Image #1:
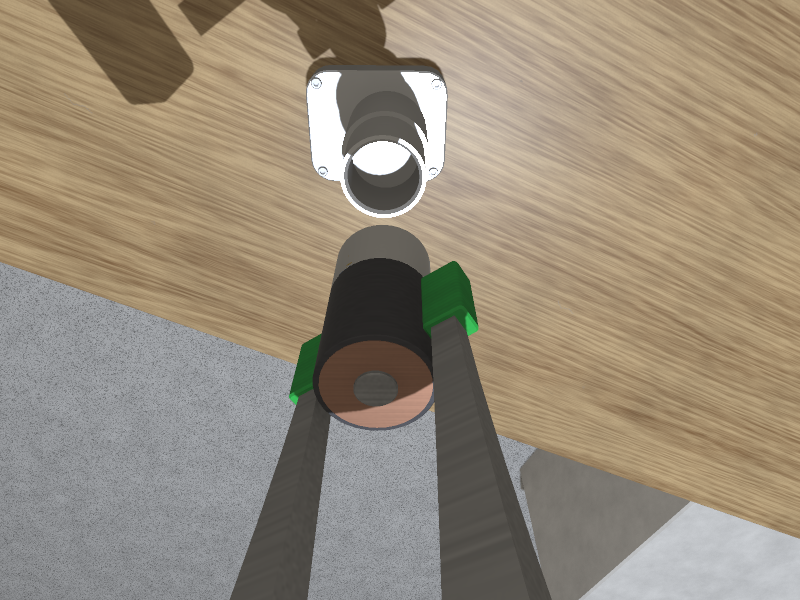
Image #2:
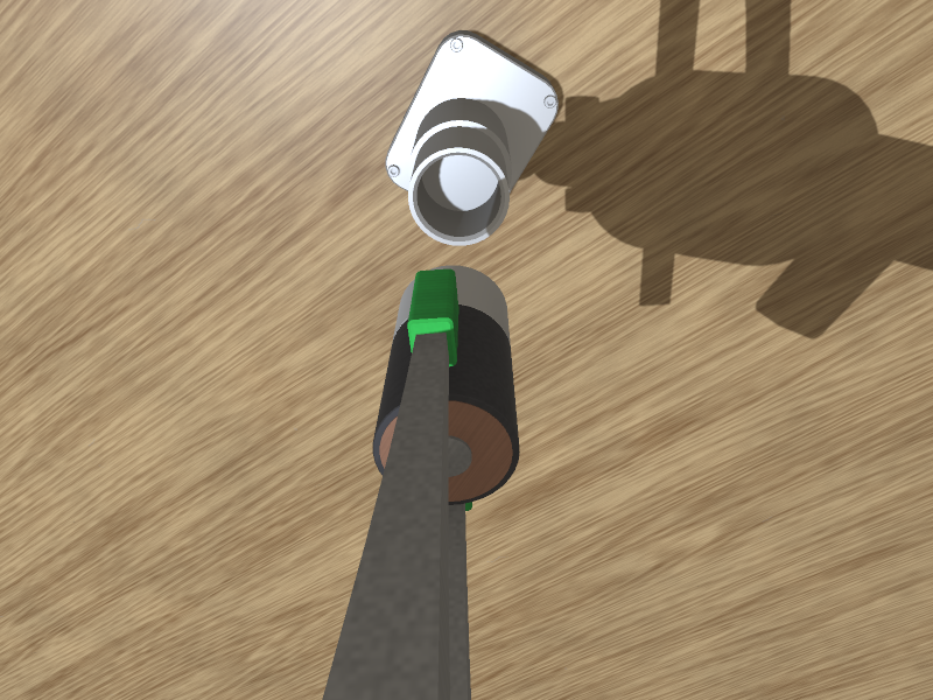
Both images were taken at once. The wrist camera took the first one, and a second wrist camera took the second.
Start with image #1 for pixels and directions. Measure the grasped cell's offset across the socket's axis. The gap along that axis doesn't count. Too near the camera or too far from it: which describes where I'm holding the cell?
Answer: Too near the camera.

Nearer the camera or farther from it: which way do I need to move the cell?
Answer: Farther from it.

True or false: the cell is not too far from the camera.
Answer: True

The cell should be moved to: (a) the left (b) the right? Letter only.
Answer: a

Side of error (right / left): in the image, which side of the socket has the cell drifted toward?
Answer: Right

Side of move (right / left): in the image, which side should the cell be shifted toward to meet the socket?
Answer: Left
